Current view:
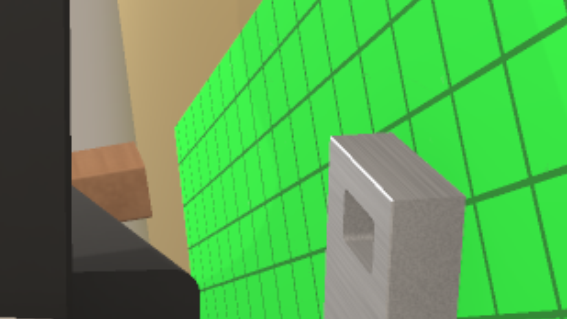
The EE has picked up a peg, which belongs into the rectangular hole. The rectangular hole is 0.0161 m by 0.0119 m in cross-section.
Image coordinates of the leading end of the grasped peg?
(142, 178)

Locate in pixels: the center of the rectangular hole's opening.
(357, 230)

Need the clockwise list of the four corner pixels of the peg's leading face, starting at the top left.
(133, 140), (144, 165), (152, 218), (141, 189)

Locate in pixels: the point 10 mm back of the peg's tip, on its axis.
(88, 187)

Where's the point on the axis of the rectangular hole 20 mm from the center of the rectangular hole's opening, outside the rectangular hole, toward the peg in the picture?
(258, 236)

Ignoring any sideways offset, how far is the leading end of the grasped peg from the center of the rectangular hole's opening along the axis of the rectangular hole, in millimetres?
45.1 mm

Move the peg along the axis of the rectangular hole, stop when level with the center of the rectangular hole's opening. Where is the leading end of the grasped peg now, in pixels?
(389, 163)

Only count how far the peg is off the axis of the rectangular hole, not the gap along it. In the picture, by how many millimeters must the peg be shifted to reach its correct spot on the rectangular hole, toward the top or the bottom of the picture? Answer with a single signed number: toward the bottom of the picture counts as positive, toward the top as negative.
+12.3 mm

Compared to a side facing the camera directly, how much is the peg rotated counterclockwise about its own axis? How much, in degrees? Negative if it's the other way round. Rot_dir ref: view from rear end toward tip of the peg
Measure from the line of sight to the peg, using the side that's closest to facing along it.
-21

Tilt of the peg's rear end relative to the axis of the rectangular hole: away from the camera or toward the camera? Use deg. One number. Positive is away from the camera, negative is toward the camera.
3

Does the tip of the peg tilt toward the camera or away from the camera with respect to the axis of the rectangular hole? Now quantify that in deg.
3 degrees toward

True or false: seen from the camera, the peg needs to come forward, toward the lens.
False
